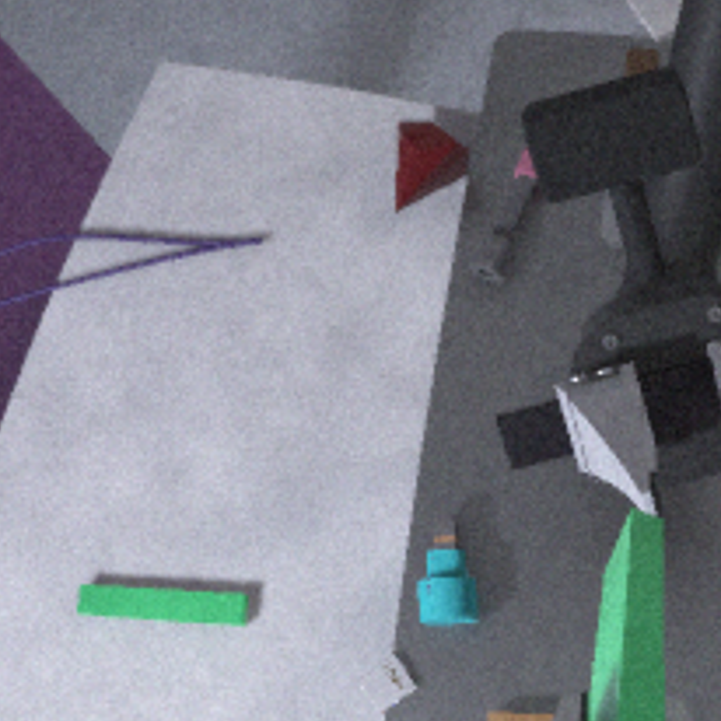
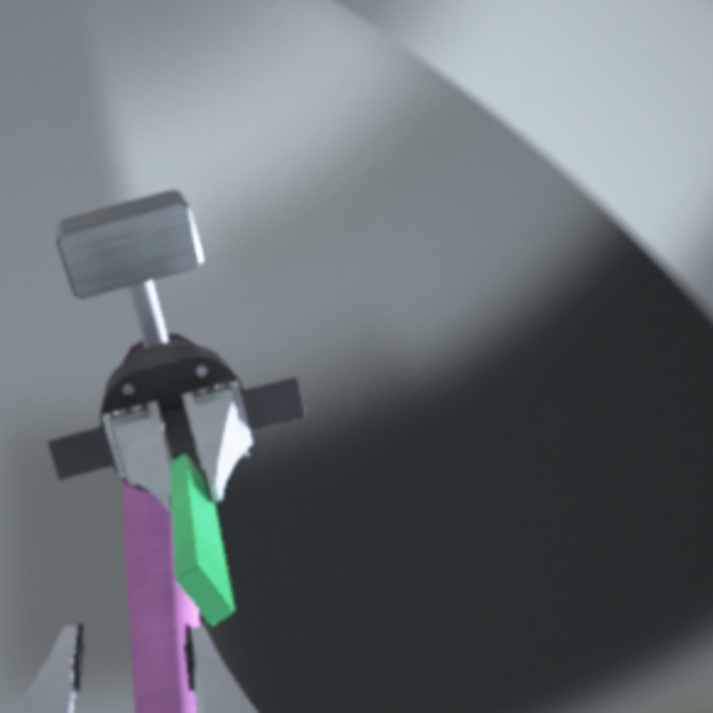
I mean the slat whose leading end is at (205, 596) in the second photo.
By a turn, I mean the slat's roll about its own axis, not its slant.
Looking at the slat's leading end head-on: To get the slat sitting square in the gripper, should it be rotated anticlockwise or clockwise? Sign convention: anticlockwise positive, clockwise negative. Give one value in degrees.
-22

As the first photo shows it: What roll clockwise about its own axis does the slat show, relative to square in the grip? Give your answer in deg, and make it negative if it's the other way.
22
